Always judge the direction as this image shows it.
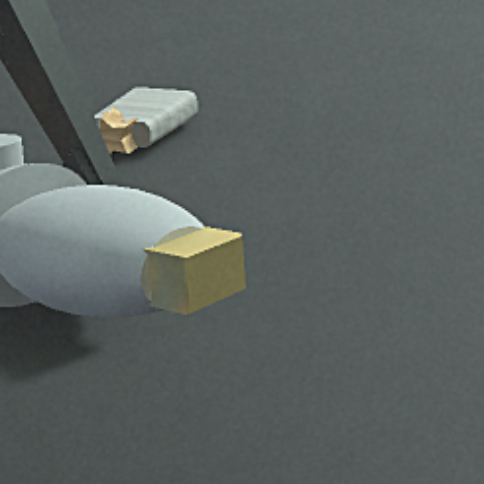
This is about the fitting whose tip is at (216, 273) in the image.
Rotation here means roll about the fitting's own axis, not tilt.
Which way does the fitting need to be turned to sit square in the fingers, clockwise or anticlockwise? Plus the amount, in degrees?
anticlockwise, 4 degrees
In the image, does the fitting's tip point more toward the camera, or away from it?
toward
